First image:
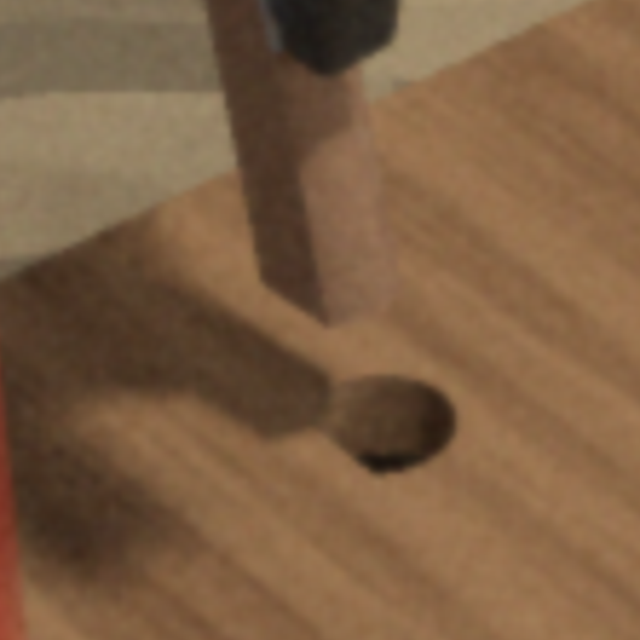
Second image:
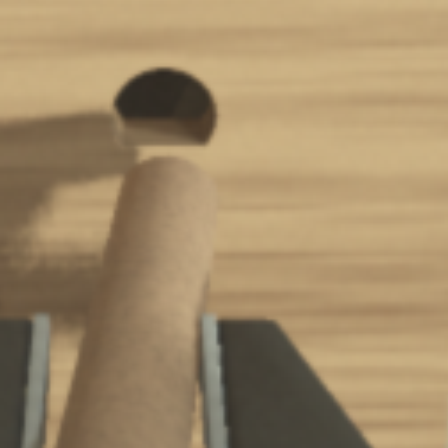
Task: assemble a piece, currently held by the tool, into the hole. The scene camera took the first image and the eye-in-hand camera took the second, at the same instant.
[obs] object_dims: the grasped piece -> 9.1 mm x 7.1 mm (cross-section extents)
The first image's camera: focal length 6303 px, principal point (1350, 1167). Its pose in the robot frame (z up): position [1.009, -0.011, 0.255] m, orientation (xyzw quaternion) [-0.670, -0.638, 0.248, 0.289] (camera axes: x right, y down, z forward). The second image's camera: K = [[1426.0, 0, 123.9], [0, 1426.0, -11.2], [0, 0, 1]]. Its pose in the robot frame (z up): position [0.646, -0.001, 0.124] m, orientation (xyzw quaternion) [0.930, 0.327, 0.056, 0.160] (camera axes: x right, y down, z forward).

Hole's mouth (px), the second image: (163, 117)
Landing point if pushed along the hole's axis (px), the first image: (343, 441)
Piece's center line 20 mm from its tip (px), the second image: (145, 326)

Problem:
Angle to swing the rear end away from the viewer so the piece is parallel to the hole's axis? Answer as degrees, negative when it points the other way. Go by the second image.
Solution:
-1
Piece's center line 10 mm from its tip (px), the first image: (302, 153)
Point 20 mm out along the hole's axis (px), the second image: (169, 216)
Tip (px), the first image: (328, 290)
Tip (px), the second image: (168, 200)
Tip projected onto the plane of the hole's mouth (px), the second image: (165, 142)

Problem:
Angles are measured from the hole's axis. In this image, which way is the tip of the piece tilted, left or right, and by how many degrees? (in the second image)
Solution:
Right, 7 degrees

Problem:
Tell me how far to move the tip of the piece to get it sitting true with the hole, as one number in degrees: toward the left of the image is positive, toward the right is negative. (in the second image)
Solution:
7°
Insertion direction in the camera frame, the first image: [-0.04, 0.70, 0.71]

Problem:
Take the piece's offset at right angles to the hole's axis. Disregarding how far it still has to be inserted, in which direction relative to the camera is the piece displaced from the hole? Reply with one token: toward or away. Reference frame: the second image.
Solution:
away
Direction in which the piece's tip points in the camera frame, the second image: [0.12, -0.35, 0.93]
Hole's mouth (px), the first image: (375, 423)
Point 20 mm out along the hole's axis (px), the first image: (352, 170)
